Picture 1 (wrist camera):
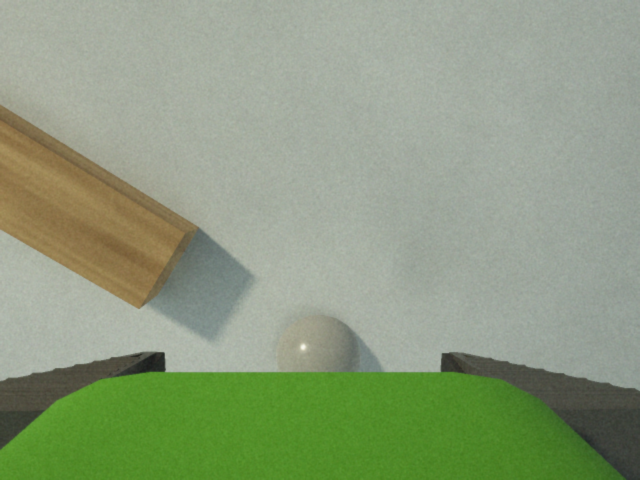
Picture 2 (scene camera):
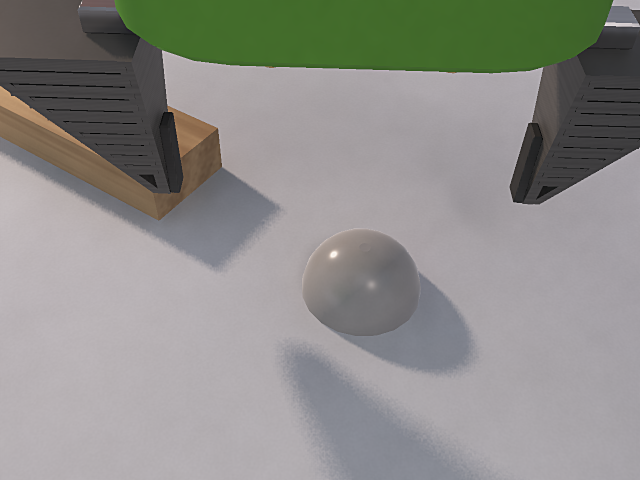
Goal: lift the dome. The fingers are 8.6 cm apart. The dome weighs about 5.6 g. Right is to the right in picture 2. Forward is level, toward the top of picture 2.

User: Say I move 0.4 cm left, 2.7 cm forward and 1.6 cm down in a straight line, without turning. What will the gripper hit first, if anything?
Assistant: The wooden bar
